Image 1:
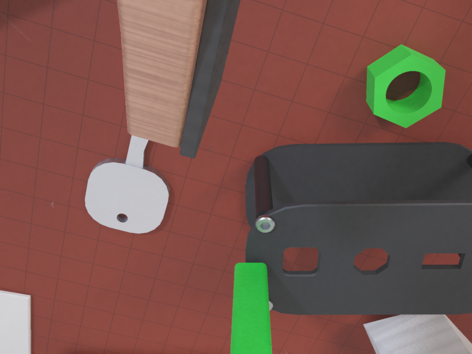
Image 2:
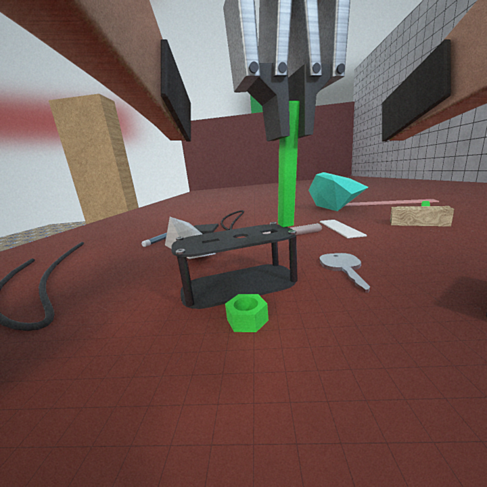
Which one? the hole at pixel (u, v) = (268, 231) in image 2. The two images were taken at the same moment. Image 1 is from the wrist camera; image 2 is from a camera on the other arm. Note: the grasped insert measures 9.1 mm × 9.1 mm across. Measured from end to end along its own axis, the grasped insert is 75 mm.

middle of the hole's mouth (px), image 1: (300, 262)
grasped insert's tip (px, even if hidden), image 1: (250, 275)
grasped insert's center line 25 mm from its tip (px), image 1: (251, 336)
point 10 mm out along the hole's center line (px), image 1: (304, 287)
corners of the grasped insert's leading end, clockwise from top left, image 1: (236, 263), (264, 263), (264, 286), (237, 286)
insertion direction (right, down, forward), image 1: [0.02, -0.52, 0.85]
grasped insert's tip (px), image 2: (285, 224)
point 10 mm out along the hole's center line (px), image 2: (267, 216)
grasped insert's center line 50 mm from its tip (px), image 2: (288, 148)
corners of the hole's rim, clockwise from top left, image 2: (259, 230), (272, 228), (278, 231), (264, 233)
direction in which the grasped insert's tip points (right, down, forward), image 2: [0.05, 0.90, 0.43]
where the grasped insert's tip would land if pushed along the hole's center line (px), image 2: (285, 227)
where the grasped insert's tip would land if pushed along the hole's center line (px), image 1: (250, 271)

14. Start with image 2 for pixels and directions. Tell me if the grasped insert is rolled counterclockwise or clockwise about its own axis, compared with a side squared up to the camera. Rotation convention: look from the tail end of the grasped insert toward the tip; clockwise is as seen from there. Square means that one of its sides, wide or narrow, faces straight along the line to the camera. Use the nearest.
counterclockwise

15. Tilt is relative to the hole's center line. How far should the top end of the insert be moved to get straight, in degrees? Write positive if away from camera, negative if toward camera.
+8°

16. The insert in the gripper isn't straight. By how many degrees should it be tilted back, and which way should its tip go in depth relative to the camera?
8°, tip toward the camera

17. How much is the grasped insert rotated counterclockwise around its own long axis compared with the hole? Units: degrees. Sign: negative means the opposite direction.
0

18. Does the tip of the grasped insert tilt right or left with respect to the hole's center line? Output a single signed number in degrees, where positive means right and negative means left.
-4

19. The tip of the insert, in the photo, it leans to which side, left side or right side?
left

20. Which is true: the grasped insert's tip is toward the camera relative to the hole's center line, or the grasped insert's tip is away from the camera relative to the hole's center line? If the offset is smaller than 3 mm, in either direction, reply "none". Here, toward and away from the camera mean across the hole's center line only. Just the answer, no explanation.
away

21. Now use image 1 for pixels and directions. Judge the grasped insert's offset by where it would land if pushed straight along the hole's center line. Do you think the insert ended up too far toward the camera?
No

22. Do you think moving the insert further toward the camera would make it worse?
No
